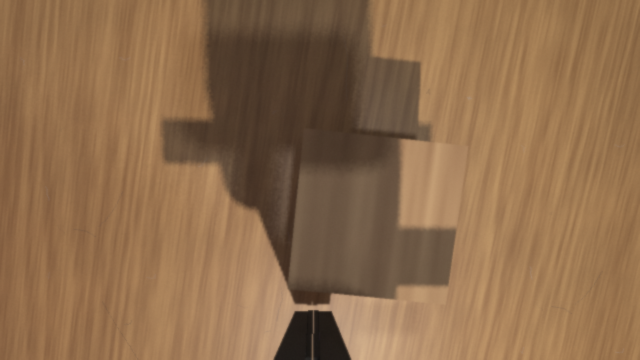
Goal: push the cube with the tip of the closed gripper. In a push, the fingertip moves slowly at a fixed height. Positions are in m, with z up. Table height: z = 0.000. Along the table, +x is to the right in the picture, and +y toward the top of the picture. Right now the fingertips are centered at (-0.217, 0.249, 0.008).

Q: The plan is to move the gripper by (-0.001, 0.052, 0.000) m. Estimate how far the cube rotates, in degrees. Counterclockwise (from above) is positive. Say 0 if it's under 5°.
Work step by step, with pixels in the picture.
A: The push goes from (313, 318) to (311, 196).
In the picture, it goes mostly up.
The center of mass is at (364, 205). Projected to the push's height, it's at (359, 199).
The push's line passes left of the center of mass.
Pushing up, left of the center of mass, turns it clockwise.
Answer: -23
